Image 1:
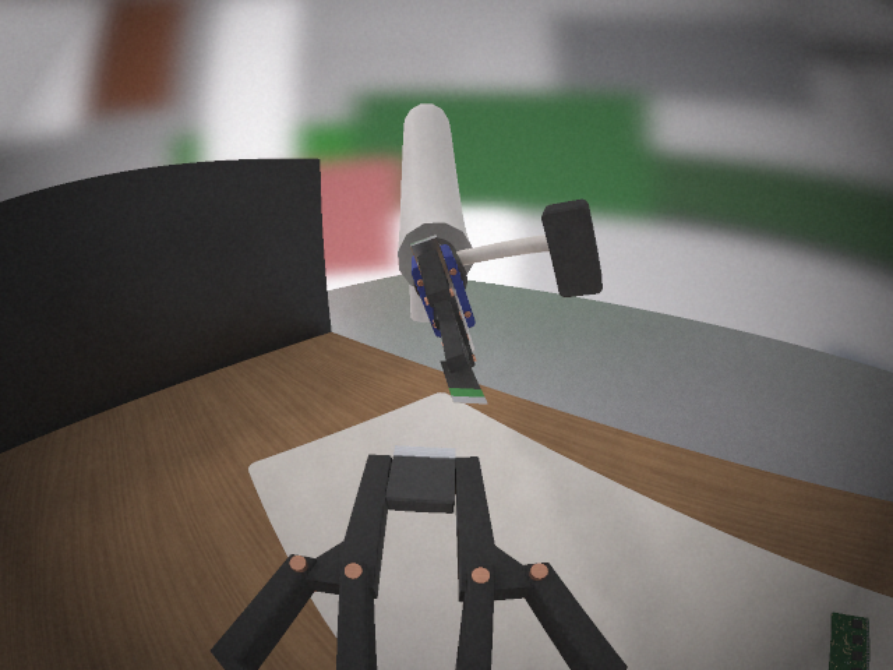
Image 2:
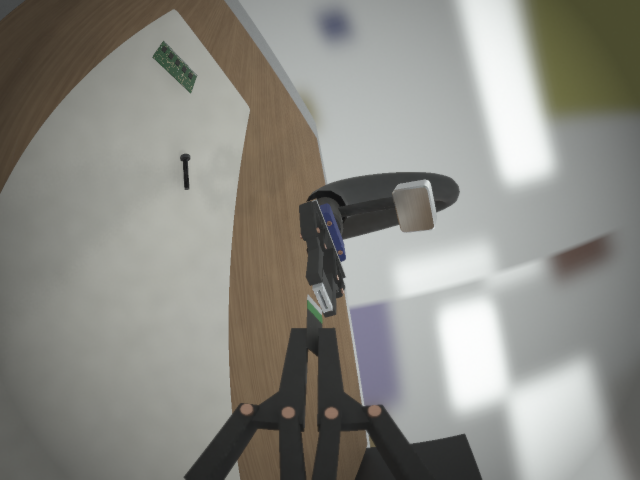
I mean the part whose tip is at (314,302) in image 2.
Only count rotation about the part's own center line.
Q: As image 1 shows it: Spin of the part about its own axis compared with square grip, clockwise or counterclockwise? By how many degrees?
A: clockwise, 29°
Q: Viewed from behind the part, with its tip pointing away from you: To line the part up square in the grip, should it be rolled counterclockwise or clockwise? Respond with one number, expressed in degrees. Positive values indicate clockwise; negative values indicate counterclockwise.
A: +29
